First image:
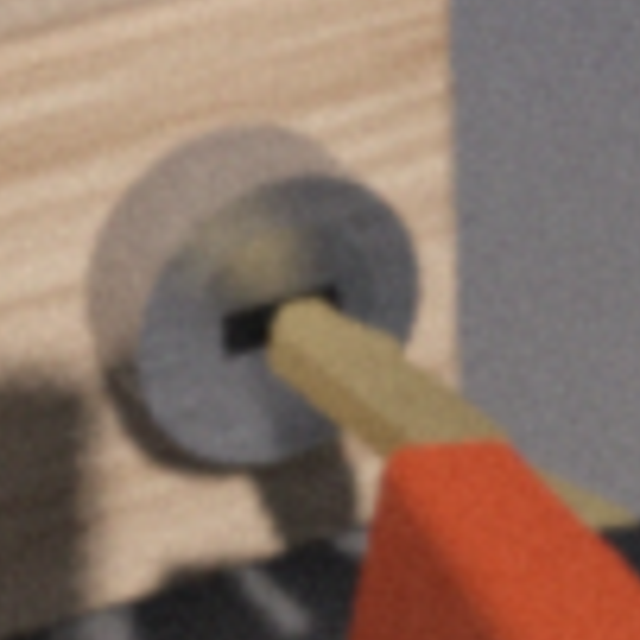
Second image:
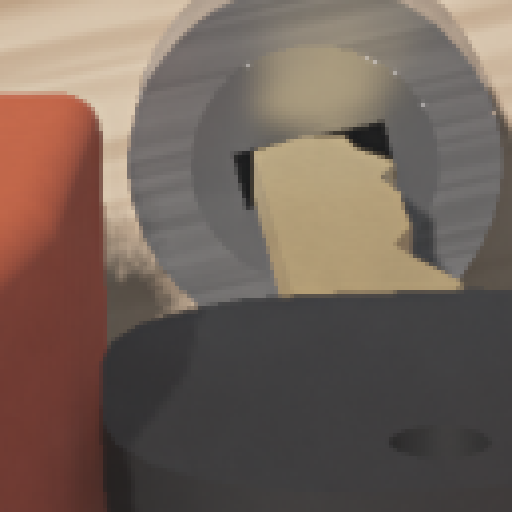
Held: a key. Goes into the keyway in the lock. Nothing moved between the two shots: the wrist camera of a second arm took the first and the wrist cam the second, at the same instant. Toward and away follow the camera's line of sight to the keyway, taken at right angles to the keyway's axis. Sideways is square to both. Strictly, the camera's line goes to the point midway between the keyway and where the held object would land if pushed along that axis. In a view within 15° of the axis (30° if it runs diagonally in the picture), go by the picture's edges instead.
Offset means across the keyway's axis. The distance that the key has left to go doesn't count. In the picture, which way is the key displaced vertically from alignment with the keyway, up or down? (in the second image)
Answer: Up
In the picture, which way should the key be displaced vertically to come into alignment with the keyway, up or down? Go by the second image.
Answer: Down
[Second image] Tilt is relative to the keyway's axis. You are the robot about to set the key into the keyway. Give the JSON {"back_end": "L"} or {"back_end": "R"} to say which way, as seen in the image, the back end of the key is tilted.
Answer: {"back_end": "R"}
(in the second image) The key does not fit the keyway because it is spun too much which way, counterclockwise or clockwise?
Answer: clockwise
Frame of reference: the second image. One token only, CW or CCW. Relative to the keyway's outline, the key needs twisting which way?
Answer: CCW
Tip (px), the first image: (297, 320)
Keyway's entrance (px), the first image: (281, 320)
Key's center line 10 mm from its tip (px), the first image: (381, 387)
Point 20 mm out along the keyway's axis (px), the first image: (429, 465)
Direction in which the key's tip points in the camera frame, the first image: [-0.47, -0.31, 0.83]
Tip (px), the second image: (322, 160)
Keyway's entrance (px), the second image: (315, 165)
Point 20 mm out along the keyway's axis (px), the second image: (316, 266)
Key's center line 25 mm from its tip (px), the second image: (367, 283)
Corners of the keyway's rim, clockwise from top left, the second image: (232, 153), (384, 120), (397, 177), (245, 210)
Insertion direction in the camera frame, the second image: [-0.03, -0.23, 0.97]
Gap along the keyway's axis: 1.3 mm
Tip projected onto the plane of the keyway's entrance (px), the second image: (322, 154)
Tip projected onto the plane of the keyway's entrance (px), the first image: (288, 311)
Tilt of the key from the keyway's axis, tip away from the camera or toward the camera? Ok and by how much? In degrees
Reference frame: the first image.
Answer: 3 deg toward
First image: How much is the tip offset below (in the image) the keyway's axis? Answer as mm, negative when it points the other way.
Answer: -0.8
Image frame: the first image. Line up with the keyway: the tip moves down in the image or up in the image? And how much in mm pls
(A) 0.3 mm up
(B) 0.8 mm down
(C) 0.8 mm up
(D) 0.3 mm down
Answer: B
